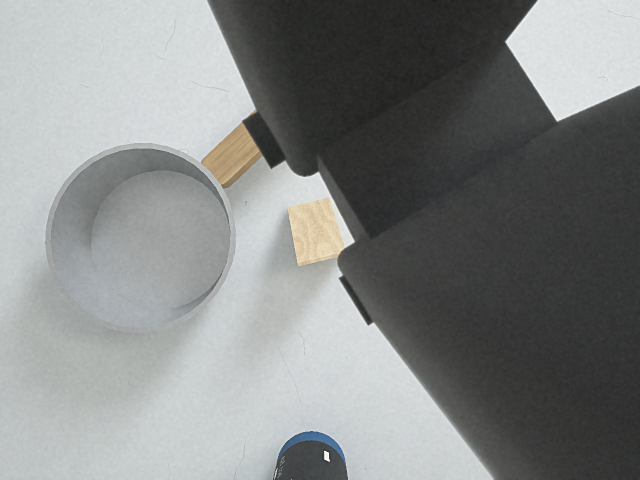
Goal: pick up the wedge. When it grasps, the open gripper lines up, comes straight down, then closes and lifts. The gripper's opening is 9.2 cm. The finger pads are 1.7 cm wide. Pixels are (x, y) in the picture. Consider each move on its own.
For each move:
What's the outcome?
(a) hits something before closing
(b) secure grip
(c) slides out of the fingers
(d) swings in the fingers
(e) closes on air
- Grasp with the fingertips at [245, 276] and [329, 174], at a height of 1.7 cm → a
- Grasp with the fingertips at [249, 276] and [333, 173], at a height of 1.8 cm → c
